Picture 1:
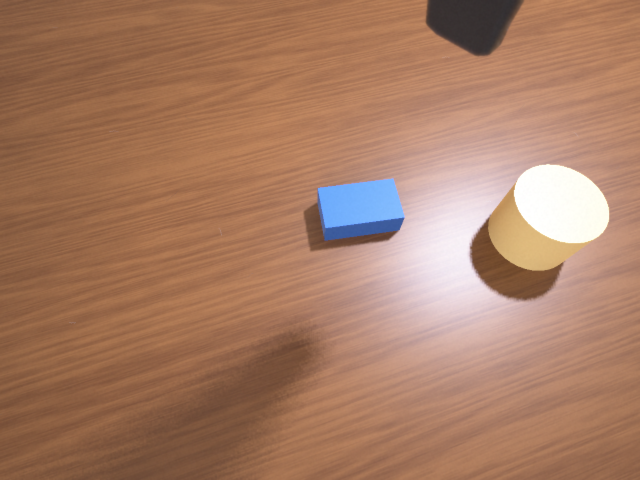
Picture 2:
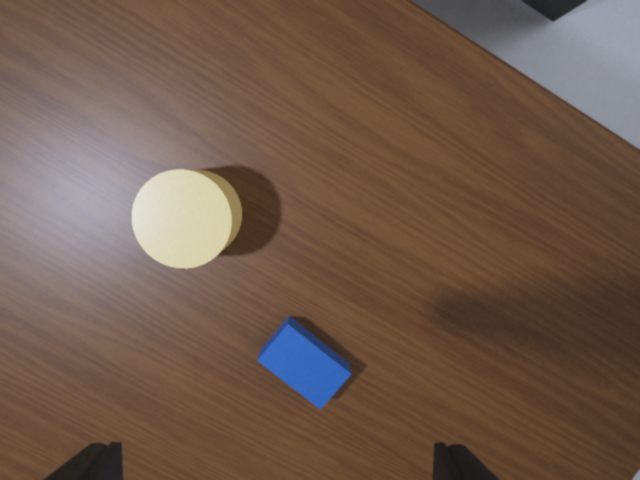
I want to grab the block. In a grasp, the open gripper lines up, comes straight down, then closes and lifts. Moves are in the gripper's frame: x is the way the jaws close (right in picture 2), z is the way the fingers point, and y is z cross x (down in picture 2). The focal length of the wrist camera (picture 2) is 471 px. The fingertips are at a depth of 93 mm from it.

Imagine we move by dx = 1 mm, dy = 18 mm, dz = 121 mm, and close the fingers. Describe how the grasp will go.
It slips out as the fingers close.

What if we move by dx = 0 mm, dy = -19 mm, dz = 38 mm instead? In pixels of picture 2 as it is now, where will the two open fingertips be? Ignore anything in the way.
[175, 314] and [399, 316]

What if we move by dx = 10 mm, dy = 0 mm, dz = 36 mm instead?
[211, 386] and [434, 387]
